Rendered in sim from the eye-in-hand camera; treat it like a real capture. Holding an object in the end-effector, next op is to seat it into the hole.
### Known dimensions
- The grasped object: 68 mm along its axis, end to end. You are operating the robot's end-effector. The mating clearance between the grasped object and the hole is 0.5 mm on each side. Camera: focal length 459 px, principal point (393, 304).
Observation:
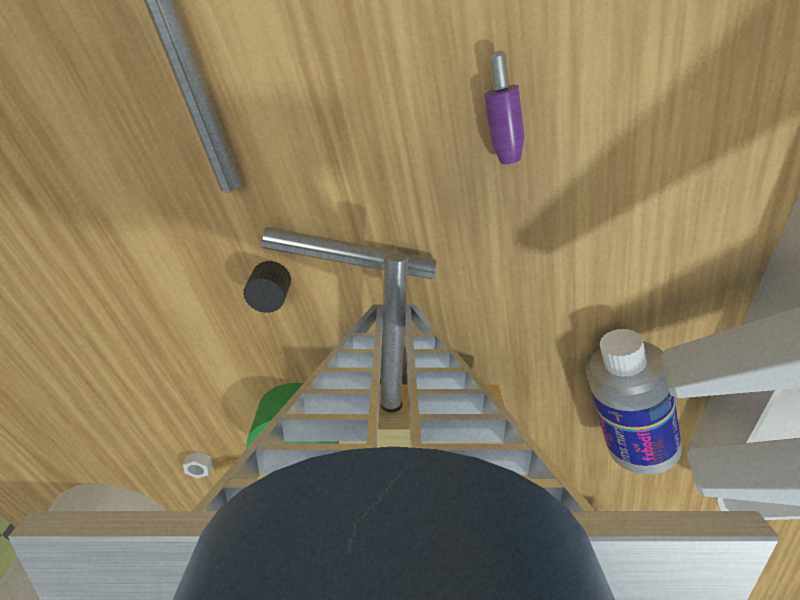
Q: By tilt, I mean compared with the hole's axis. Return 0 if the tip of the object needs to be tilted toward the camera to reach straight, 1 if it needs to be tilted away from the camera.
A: 1
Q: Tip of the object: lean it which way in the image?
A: Right
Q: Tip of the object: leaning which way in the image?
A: Left
